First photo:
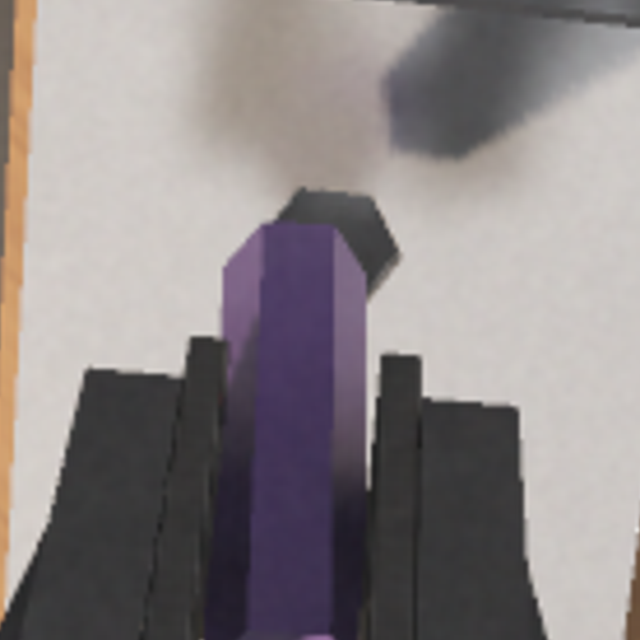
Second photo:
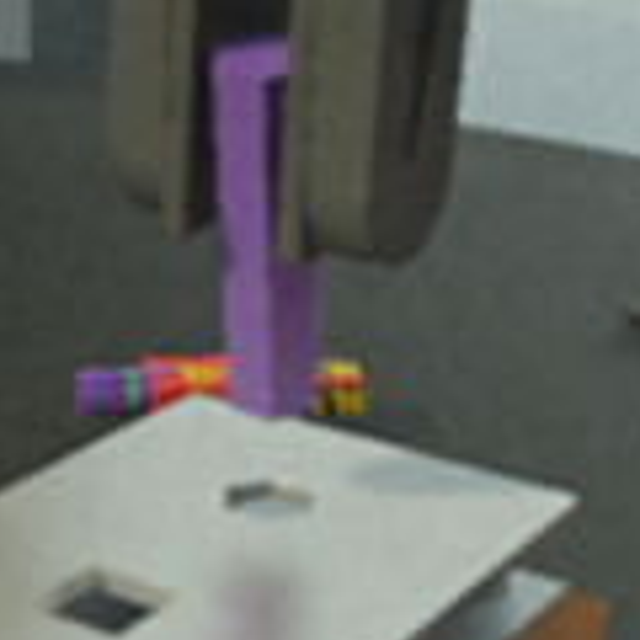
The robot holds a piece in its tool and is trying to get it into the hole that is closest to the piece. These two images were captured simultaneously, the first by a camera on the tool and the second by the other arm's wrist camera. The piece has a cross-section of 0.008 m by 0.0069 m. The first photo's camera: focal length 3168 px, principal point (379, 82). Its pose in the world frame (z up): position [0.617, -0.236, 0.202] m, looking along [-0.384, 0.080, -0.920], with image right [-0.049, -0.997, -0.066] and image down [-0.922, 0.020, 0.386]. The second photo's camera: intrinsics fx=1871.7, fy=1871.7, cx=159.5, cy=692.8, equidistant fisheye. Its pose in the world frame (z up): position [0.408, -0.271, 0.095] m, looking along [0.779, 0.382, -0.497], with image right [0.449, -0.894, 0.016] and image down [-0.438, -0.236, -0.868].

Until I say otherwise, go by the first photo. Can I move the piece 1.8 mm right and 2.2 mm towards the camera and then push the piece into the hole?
Not yet. That move goes the wrong way. Swing the piece's back end 7 degrees left and 14 degrees towards the camera, pivoting on its tip. Shift the piece 1.8 mm right and 2.2 mm away from the camera. Then guide it straight in.
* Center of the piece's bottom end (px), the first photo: (294, 270)
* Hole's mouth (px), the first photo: (330, 248)
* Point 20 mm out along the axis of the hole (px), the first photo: (300, 414)
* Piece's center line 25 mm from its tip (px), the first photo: (285, 604)
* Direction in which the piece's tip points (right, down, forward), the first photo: [0.00, -0.62, 0.79]
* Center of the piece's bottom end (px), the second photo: (273, 393)
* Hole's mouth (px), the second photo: (270, 498)
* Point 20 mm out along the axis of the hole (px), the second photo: (280, 260)
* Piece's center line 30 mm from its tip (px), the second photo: (264, 55)
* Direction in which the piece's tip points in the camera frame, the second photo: [0.06, 0.71, 0.71]
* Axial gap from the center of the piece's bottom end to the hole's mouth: 8.0 mm
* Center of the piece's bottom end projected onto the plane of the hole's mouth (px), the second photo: (269, 484)
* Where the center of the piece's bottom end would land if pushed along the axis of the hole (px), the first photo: (307, 209)
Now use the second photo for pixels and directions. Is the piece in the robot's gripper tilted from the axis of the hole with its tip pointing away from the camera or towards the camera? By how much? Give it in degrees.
Away, 15 degrees
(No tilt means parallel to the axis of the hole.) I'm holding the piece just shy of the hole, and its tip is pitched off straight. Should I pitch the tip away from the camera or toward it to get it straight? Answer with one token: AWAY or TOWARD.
TOWARD
